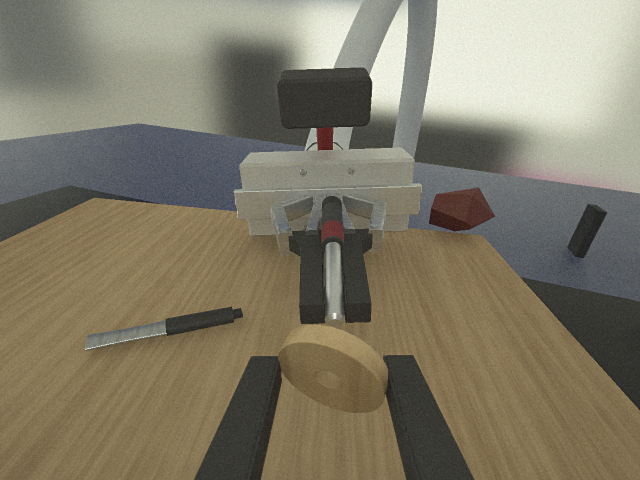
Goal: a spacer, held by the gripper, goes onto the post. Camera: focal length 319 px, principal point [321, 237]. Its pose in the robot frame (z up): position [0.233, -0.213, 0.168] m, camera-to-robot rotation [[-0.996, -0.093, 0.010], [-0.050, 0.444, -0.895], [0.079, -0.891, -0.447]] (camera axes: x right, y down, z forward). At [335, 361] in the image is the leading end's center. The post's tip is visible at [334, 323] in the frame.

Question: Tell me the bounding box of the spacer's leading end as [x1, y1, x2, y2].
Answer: [287, 323, 388, 393]

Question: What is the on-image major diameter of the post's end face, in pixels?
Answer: 12

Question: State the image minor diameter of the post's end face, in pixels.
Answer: 8

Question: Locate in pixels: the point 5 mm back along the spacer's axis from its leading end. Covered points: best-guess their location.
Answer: [330, 374]

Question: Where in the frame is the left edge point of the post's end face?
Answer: [328, 323]

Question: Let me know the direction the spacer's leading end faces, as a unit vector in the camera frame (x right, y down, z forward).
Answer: [0.35, -0.57, 0.74]

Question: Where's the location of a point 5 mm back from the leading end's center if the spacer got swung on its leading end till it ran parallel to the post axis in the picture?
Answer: [335, 375]

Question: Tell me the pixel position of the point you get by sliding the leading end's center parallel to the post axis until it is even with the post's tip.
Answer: [334, 317]

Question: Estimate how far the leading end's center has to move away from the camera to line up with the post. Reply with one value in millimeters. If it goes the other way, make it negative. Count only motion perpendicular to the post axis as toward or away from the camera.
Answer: 3

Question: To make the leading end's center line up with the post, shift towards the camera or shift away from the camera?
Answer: away

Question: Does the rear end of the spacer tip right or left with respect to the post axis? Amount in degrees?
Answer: 20° left

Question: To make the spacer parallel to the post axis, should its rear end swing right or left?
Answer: right

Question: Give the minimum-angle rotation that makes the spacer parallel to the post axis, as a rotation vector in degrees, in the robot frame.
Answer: [3, 3, 20]

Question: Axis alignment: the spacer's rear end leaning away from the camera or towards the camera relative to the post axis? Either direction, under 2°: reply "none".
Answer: none

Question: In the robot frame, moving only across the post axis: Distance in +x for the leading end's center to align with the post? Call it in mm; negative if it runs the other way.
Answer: 0

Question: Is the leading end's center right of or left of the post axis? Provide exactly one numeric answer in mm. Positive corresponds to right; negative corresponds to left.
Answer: 0

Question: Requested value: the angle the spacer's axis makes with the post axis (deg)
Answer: 20
